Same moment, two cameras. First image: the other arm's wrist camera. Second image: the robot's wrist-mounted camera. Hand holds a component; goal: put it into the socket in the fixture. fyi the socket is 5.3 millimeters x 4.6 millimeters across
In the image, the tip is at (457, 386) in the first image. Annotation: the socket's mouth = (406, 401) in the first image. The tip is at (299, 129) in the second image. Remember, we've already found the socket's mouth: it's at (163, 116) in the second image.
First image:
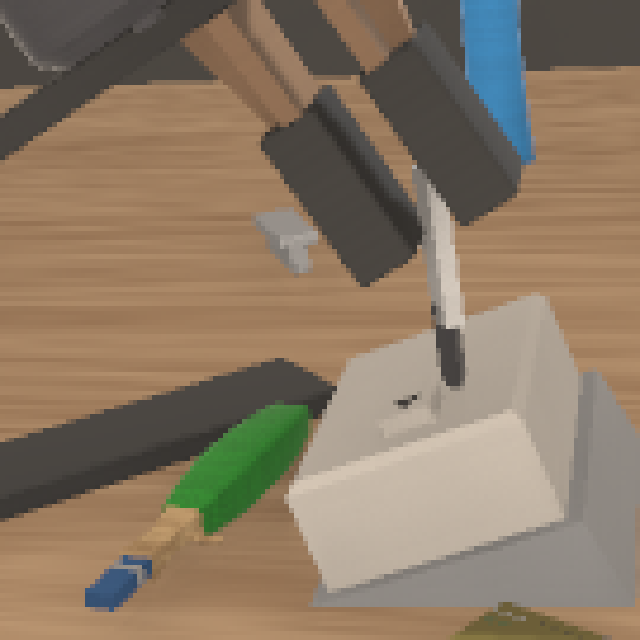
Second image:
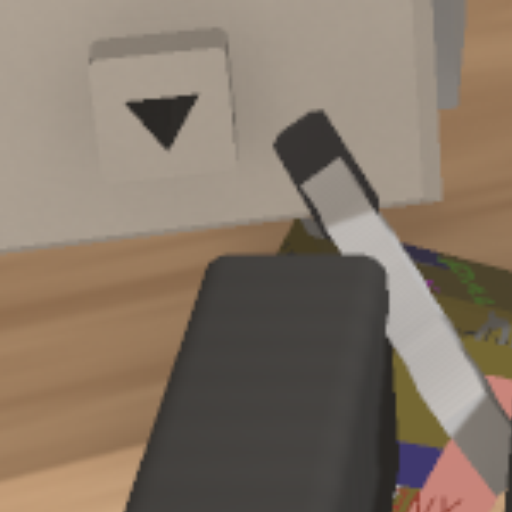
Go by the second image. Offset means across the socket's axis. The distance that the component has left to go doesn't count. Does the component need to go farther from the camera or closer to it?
Closer to the camera, by 1.2 mm.
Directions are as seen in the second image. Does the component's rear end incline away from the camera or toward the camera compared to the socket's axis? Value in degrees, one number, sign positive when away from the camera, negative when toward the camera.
-3
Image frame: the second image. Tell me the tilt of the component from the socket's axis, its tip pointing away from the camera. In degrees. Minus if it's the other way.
3
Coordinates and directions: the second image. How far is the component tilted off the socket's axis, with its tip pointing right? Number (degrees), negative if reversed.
-15
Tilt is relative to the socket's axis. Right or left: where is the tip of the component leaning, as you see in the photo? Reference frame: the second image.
left
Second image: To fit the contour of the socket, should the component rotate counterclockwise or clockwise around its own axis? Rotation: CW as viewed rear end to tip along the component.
clockwise
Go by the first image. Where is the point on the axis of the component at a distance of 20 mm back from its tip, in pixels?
(441, 269)
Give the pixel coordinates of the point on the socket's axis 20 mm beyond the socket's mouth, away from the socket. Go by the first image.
(359, 294)
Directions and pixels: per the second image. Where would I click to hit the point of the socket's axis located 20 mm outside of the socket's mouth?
(150, 292)
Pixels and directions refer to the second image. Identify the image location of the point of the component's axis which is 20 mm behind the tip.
(390, 278)
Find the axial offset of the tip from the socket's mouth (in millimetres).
0.4
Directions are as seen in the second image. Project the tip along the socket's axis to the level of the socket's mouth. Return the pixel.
(299, 125)
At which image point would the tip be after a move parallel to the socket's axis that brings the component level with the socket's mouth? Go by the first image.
(458, 388)
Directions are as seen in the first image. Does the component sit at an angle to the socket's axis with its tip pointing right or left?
left
